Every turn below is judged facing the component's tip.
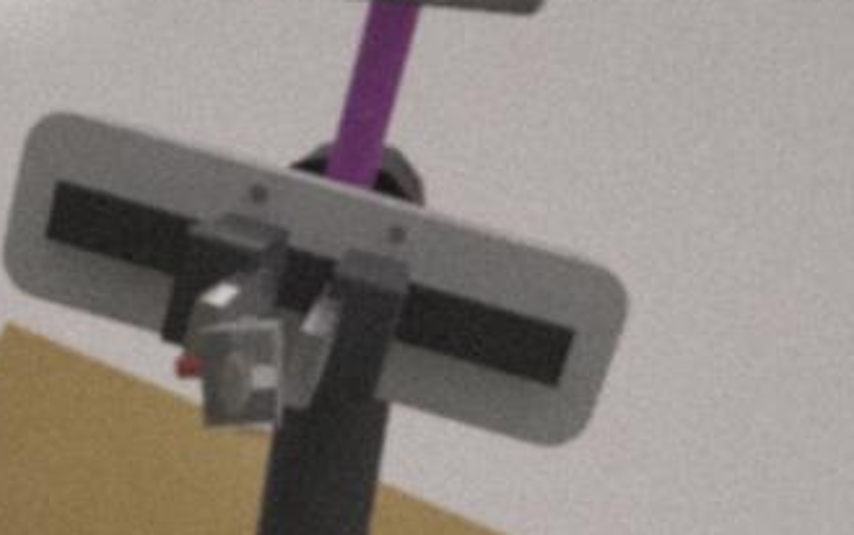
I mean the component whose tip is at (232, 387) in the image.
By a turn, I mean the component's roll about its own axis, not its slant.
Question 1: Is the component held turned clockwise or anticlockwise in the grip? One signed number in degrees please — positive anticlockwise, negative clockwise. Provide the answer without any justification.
18
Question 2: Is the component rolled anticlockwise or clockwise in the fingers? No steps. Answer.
Anticlockwise
